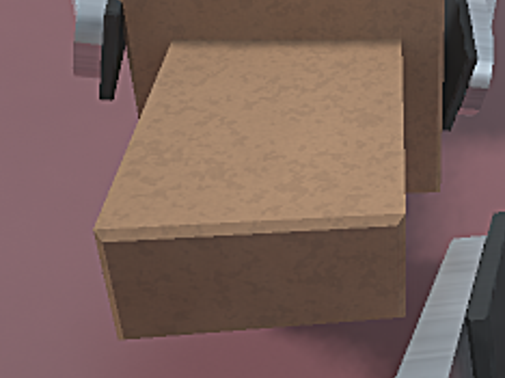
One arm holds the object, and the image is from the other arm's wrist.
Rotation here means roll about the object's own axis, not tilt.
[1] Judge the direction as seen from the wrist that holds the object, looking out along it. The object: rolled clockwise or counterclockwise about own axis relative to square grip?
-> Clockwise

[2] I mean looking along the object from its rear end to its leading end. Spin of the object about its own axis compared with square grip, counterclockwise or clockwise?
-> Clockwise

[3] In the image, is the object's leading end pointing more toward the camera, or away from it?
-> Toward

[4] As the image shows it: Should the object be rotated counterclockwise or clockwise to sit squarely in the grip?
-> Clockwise
